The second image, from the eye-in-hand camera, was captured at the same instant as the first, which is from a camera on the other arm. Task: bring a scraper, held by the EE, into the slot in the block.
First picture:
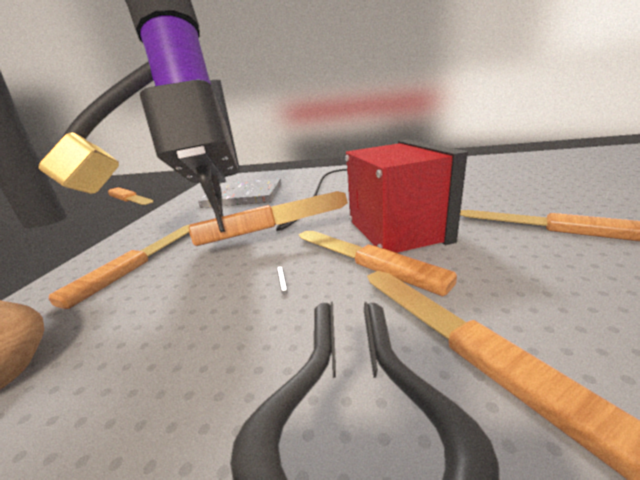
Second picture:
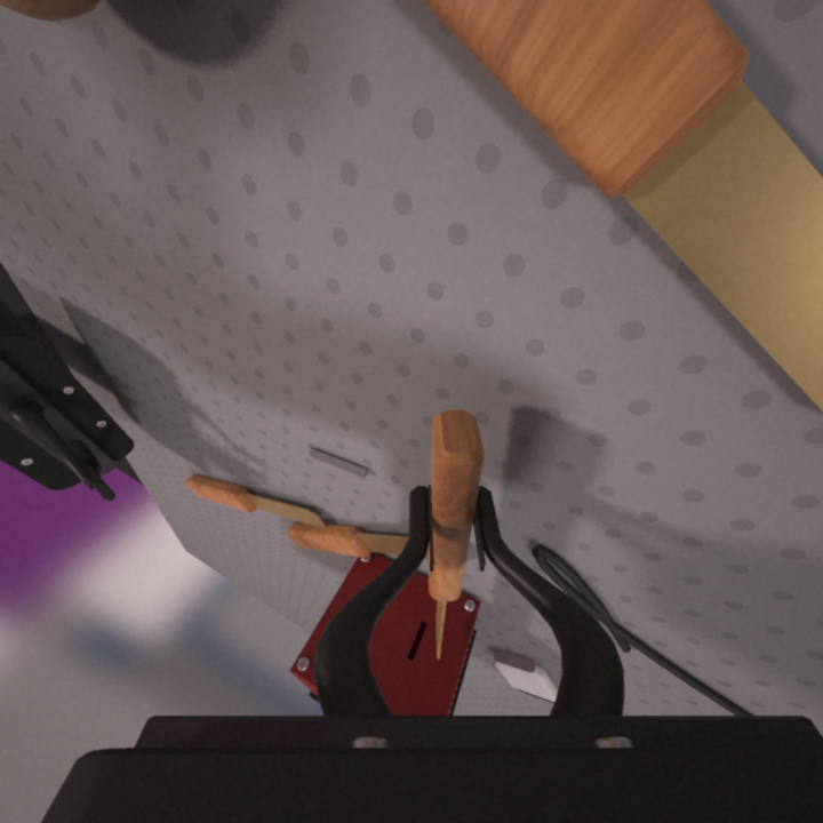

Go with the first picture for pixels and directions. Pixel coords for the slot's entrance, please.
(357,198)

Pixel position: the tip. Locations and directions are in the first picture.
(346,197)

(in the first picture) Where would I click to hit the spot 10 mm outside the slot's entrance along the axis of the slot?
(347,200)

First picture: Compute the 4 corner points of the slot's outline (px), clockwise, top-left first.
(356,188), (357,189), (358,209), (357,208)

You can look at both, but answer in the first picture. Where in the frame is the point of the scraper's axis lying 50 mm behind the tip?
(298,209)

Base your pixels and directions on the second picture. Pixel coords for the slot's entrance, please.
(417,640)

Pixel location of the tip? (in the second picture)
(437,644)

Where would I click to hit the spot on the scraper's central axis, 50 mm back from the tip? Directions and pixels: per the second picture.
(441,602)

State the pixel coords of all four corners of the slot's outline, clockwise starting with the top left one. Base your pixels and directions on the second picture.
(422,620), (427,623), (412,661), (406,658)

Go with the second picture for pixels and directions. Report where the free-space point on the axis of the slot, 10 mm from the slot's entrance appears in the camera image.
(417,634)

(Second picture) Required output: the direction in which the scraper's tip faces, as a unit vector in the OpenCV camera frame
[0.00, 0.79, 0.61]

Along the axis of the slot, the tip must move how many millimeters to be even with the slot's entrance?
7.0 mm

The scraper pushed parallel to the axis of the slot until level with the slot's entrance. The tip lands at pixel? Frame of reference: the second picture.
(436,647)

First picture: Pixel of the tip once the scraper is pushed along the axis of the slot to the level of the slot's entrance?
(353,196)

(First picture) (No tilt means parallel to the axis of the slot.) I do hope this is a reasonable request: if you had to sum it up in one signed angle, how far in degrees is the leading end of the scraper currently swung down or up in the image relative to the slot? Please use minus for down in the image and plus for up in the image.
+3°

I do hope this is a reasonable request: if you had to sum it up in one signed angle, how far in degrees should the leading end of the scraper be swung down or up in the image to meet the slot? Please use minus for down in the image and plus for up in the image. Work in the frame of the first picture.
-3°

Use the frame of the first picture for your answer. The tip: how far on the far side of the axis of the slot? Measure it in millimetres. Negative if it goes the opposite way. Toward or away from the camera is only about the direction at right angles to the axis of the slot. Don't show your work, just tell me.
10.9

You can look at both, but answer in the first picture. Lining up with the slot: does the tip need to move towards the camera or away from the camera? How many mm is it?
Towards, 10.9 mm

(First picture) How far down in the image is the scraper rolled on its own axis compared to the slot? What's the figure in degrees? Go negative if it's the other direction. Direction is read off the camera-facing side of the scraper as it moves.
-25

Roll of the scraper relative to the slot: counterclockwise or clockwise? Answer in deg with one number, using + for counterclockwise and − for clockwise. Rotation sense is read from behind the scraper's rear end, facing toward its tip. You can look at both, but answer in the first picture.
25

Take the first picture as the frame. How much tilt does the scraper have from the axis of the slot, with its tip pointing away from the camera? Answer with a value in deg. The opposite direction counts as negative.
-1

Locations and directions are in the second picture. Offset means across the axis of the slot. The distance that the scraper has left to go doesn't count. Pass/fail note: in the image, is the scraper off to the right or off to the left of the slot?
Off to the right
